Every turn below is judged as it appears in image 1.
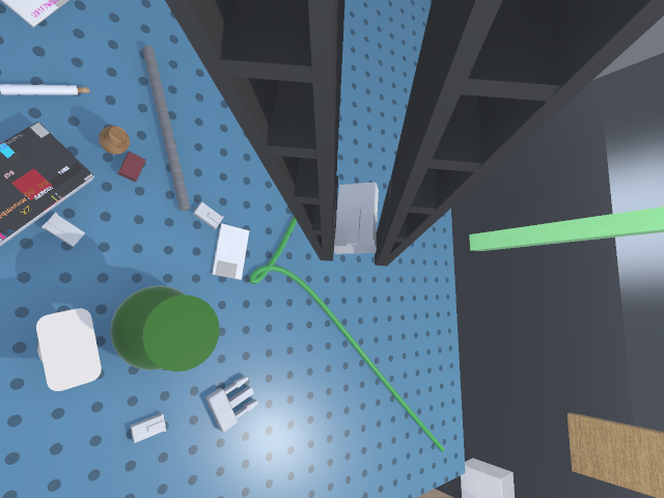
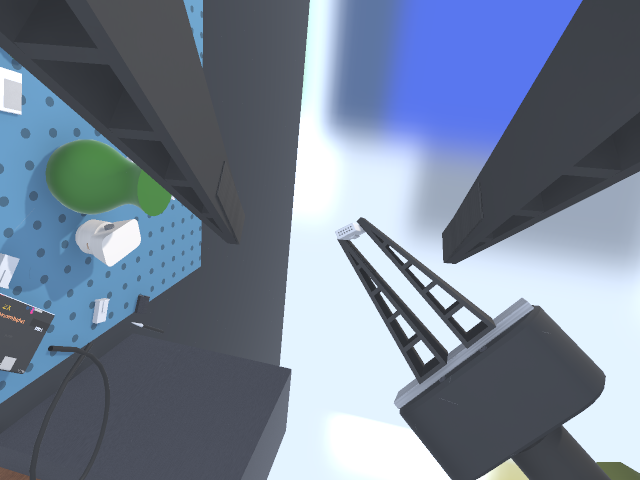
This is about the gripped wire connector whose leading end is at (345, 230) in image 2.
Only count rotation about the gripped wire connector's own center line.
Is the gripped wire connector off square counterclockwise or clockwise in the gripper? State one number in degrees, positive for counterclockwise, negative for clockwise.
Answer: 15.9
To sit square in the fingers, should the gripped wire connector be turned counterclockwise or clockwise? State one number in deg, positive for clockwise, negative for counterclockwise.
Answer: 15.9
